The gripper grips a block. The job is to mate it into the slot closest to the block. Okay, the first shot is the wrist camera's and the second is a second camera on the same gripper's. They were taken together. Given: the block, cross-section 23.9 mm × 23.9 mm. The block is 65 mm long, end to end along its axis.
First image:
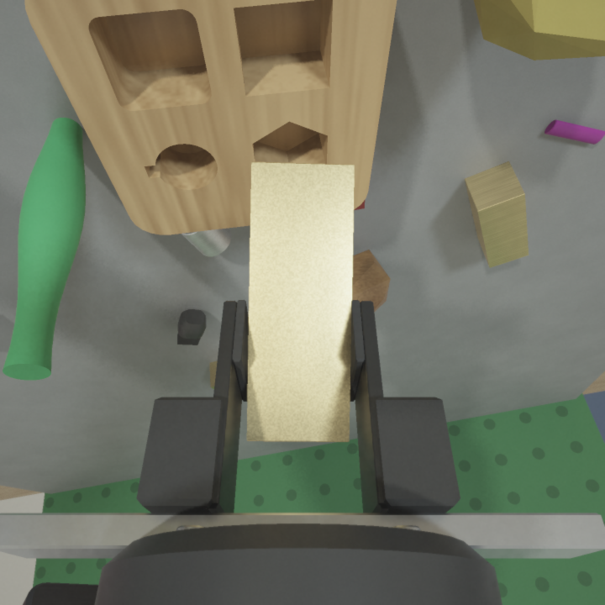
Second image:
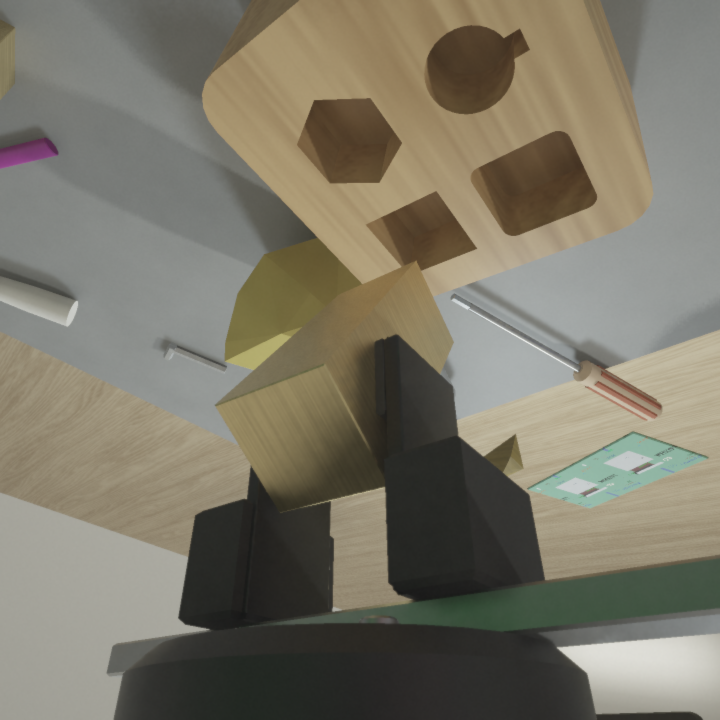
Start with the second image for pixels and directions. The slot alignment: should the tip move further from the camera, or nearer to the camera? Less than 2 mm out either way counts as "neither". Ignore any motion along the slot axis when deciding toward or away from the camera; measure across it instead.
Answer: Further
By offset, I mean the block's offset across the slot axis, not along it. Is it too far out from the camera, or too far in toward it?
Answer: Too far in toward the camera, 7 mm.
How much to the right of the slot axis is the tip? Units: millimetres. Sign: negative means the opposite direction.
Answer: -4
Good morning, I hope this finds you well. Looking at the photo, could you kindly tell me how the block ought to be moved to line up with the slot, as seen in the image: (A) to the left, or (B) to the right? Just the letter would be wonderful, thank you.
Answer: B
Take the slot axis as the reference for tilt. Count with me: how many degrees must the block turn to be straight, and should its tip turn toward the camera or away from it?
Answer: 29 degrees, toward the camera.
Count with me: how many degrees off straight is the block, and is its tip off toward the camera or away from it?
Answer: 29 degrees, away from the camera.
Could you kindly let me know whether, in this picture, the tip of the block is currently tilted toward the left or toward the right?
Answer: The tip is tilted toward the right.
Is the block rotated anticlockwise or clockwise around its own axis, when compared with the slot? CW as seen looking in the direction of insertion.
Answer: Clockwise
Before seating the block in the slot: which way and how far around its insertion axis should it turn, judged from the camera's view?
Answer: counterclockwise 2°
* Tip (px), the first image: [301, 176]
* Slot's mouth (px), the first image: [285, 51]
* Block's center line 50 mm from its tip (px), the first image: [297, 370]
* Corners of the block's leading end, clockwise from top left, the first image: [251, 161], [354, 164], [341, 189], [257, 187]
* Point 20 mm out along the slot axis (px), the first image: [294, 96]
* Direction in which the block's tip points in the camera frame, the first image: [0.02, -1.00, -0.01]
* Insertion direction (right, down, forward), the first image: [-0.13, -0.86, 0.49]
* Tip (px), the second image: [395, 317]
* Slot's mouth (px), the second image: [421, 236]
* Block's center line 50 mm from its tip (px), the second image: [330, 404]
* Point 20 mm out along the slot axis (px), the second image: [415, 282]
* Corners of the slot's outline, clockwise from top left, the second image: [365, 224], [436, 190], [477, 248], [409, 275]
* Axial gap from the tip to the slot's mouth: 40 mm
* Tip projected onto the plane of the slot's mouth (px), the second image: [410, 217]
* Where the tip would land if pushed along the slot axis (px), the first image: [283, 78]
